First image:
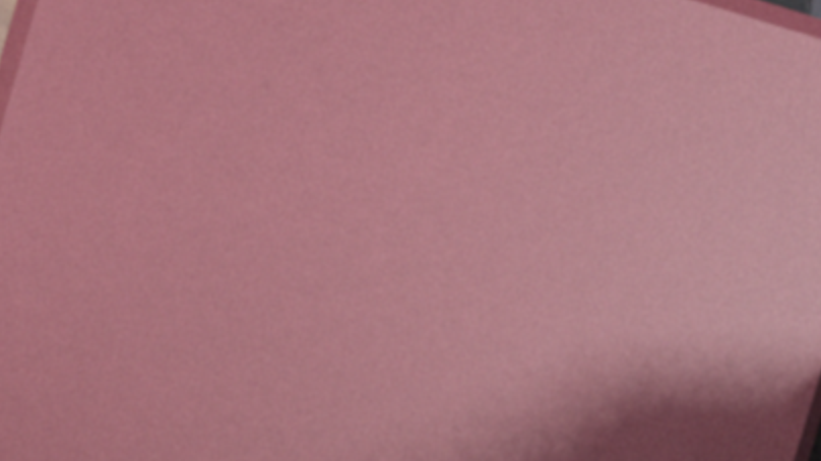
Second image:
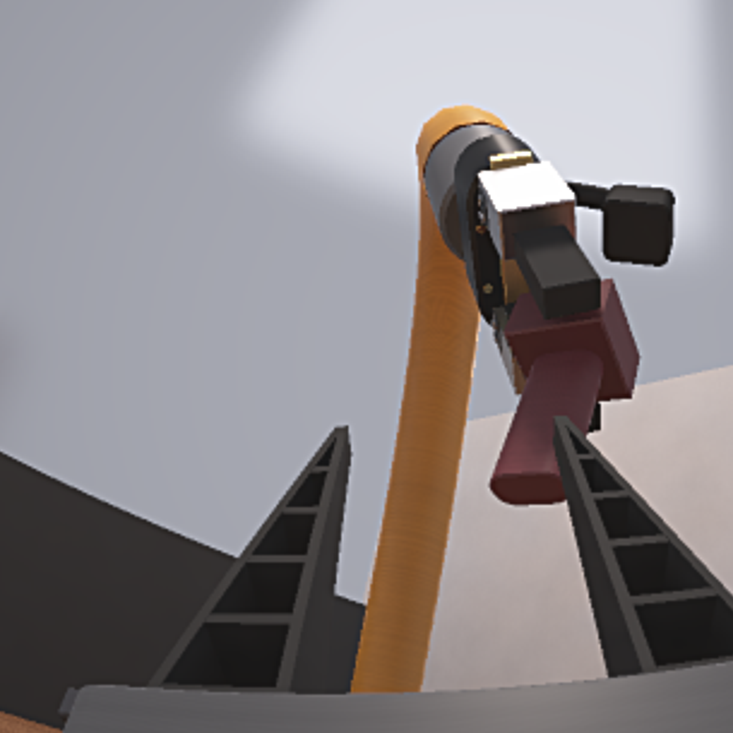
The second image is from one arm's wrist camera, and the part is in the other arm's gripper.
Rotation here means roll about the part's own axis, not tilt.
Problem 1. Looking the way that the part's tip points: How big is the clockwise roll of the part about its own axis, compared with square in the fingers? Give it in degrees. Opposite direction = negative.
16.6

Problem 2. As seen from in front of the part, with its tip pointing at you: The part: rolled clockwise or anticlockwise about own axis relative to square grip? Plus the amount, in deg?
Anticlockwise, 16.6 degrees
